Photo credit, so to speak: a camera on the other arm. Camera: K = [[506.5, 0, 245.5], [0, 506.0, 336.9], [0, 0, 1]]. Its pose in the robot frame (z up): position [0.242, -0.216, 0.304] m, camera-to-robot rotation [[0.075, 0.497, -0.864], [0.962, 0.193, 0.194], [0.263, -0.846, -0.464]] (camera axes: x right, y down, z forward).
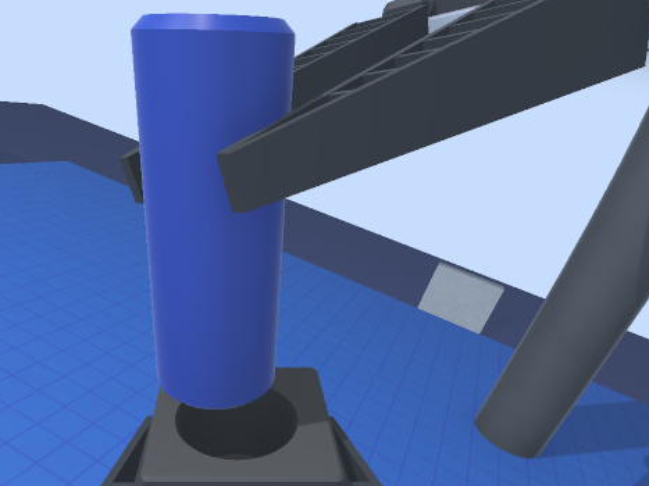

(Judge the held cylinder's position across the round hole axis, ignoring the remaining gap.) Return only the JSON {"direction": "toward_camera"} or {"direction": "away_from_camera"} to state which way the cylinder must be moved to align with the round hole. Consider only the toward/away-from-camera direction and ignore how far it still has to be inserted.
{"direction": "toward_camera"}
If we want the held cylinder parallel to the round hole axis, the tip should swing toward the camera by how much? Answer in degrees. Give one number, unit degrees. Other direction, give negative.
0
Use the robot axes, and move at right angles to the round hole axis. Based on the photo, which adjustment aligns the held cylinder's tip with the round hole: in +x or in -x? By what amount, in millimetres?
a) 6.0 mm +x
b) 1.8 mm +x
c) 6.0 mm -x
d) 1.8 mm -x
a
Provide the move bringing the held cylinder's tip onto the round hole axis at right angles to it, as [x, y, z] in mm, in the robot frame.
[6.0, 4.3, 1.1]
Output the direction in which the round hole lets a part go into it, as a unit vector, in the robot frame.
[0.00, 0.24, -0.97]
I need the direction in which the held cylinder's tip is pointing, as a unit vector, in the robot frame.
[0.00, 0.24, -0.97]
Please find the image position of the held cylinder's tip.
(216, 379)
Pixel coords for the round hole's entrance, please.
(236, 416)
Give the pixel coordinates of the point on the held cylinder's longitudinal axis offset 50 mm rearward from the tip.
(214, 155)
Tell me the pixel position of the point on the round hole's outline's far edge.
(235, 381)
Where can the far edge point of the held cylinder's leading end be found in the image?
(217, 353)
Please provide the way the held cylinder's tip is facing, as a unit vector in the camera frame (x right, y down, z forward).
[-0.02, 0.87, 0.50]
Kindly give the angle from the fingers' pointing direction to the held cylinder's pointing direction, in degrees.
77°
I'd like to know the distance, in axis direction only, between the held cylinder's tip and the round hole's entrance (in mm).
6.4 mm
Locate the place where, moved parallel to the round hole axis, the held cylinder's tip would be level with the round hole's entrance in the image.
(216, 401)
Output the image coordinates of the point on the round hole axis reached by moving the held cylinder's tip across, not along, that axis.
(237, 394)
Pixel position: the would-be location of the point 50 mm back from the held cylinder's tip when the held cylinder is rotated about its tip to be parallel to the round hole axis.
(214, 155)
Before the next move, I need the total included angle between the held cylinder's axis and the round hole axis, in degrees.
0°
